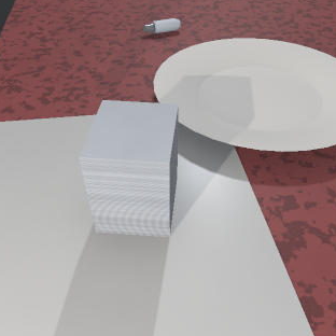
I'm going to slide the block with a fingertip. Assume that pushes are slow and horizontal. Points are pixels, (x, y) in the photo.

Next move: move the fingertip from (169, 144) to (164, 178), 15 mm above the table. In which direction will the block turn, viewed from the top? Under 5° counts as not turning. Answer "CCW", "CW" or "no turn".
CW
